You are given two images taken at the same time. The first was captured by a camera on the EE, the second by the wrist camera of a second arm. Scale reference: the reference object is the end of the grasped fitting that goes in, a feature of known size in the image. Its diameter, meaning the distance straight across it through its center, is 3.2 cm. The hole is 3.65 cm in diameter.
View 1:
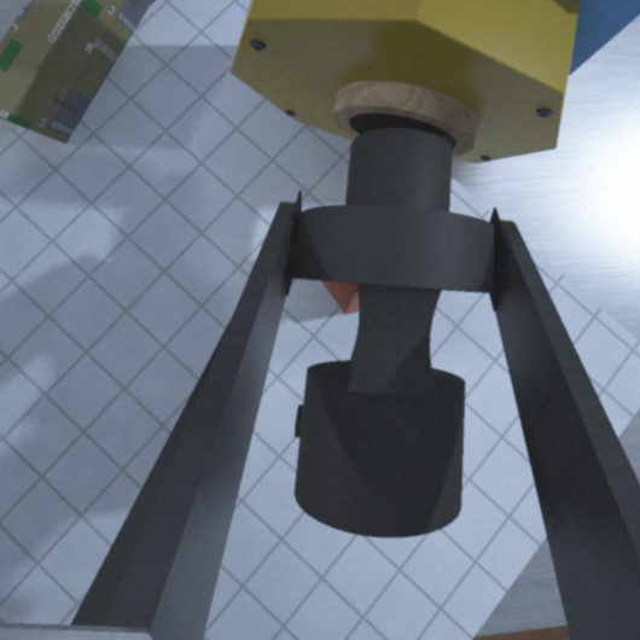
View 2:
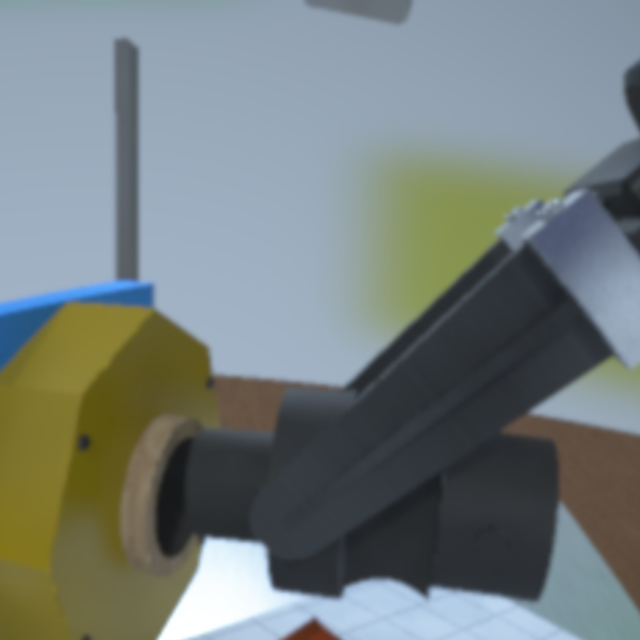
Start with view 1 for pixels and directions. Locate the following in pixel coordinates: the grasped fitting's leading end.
(401,145)
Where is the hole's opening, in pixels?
(402,134)
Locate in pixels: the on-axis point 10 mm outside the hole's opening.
(395,163)
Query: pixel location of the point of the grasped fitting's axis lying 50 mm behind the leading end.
(390,308)
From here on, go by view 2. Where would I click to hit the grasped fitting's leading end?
(199,482)
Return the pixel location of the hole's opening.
(181,498)
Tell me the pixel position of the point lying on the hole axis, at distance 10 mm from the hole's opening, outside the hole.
(213,504)
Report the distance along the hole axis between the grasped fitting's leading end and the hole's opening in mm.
5.3 mm
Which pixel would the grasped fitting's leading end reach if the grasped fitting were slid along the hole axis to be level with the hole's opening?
(182,479)
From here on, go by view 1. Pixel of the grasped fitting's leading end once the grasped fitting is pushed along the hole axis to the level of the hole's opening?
(405,130)
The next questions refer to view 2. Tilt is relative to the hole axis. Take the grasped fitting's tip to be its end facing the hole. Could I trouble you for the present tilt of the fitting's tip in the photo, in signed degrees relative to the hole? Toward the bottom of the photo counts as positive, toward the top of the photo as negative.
+6°
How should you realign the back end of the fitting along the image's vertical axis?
Tilt it down
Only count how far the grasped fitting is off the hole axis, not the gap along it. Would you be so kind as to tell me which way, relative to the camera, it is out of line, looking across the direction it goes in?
Toward the camera
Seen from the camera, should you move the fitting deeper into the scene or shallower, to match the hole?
Deeper
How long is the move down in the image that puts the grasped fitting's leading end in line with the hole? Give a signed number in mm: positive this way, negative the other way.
+5.5
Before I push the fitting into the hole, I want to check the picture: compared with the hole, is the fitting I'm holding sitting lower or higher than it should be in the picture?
higher
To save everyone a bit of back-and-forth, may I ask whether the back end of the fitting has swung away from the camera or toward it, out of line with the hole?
Away
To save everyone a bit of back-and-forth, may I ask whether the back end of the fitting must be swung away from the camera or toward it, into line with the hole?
Toward
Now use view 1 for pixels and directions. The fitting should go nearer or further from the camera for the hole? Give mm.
Further, 5.7 mm.
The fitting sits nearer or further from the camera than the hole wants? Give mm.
Nearer, 5.7 mm.
